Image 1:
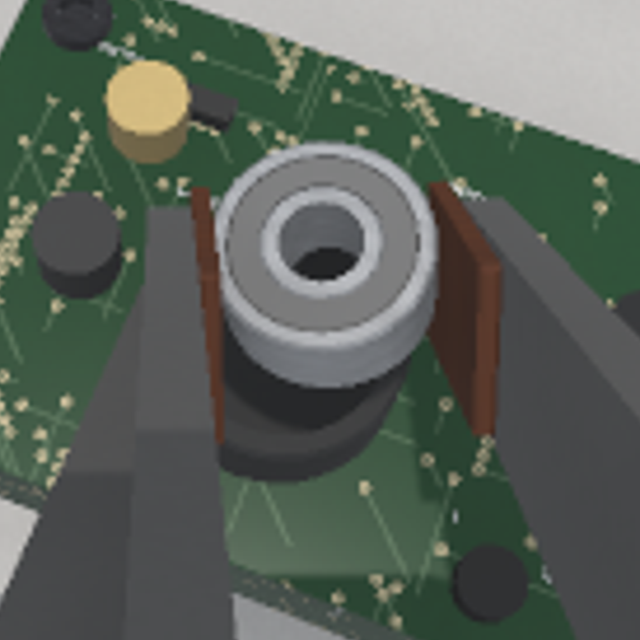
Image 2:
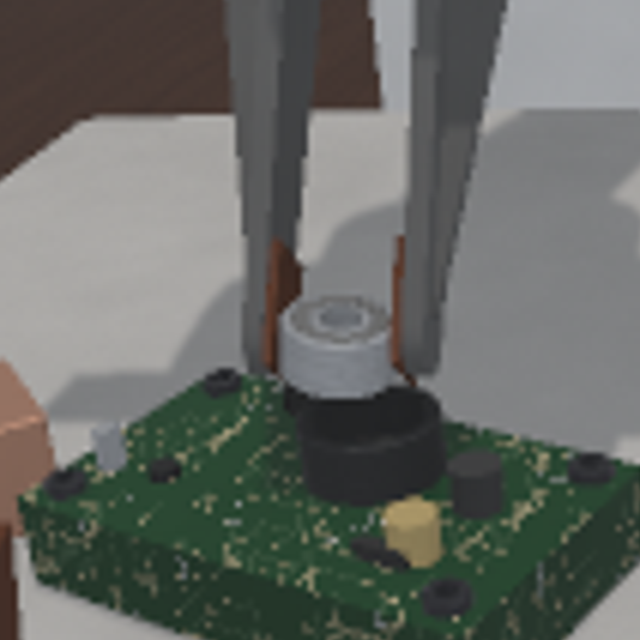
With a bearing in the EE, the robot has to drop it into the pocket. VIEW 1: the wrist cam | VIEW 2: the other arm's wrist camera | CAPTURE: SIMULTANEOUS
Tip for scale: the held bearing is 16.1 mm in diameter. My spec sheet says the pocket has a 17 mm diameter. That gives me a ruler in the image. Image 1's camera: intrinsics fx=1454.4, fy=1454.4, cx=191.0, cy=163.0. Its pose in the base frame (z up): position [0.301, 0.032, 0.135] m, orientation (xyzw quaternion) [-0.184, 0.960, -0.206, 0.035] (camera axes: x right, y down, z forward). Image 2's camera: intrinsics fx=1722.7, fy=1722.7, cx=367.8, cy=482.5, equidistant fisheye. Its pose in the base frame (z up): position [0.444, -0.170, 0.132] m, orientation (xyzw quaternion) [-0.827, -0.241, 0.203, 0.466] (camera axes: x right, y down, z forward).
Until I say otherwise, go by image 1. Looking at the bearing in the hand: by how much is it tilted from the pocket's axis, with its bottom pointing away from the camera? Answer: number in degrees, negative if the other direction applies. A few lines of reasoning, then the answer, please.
Bottom at [328, 284]
10 mm back along its center line: [319, 229]
If it were straight, that would be at [342, 235]
The difference has a component of 1.4 px away from the camera
At about 13.45 px/mm, that's 1.4 / 13.45 = 0.1 mm
Its back end leans asin(0.1 / 10) = 1° that way, so its bottom points towards the camera
=> -1

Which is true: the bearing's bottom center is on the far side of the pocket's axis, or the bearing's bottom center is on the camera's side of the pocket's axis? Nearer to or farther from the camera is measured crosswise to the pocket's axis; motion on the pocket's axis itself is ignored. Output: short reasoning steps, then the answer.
Image 1: bottom at [328, 284], pocket at [282, 329]
Image 2: bottom at [339, 368], pocket at [368, 413]
Let g be the gap along the axis, d the offset away from image 1's camera, and s the offset to the right in image 1
s ≈ 2.6 mm
In image 1 it looks 4.0 mm out along the axis: 0.31 g + 0.95 d - 0.03 s = 4.0
In image 2 it looks 6.6 mm out along the axis: 0.89 g - 0.38 d + 0.24 s = 6.6
Solving: g = 7.5 mm, d = 1.8 mm
=> Far side

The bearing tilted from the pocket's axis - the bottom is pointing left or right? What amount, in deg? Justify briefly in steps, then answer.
Bottom at [328, 284]
10 mm back along its center line: [319, 229]
If it were straight, that would be at [342, 235]
The difference has a component of 24.0 px left
At about 14.61 px/mm, that's 24.0 / 14.61 = 1.6 mm
Its back end leans asin(1.6 / 10) = 9° that way, so its bottom points right
=> Right, 9 degrees

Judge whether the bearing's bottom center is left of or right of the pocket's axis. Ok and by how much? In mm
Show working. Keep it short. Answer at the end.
Bottom at [328, 284], pocket at [282, 329]
Gap along the axis ≈ 7.5 mm
Pushed straight in, it lands at [319, 315]
Its miss has a component of 32.6 px right
Scale that way ≈ 12.64 px/mm
Offset = 32.6 / 12.64 = 2.6 mm
=> Right, 2.6 mm
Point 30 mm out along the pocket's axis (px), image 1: [315, 177]
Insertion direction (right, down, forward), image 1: [-0.01, 0.41, 0.91]
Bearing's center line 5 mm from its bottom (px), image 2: [340, 337]
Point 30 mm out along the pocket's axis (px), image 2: [342, 213]
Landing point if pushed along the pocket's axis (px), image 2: [345, 416]
